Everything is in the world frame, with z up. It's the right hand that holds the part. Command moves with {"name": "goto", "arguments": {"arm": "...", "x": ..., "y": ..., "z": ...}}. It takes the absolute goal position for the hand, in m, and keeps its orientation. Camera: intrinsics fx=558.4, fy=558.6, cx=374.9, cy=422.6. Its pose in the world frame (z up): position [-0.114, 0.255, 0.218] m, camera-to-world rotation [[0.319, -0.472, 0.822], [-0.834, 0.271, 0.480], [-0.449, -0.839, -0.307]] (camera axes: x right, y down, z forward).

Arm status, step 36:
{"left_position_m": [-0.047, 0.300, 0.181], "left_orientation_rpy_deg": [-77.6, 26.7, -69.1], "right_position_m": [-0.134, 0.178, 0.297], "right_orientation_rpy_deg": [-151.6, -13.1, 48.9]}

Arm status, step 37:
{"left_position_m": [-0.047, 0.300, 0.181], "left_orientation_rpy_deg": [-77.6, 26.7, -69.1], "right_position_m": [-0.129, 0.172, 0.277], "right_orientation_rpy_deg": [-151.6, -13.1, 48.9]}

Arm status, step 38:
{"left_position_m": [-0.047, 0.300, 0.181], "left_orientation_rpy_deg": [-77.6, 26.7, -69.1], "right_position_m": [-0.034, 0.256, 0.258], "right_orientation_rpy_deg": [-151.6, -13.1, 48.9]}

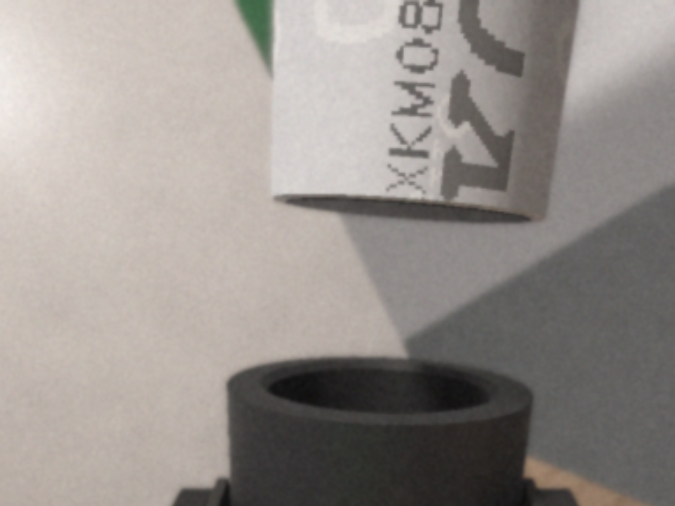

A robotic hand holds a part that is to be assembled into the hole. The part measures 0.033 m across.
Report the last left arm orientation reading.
[-77.6, 26.7, -69.1]
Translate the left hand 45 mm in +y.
{"name": "goto", "arguments": {"arm": "left", "x": -0.047, "y": 0.345, "z": 0.181}}
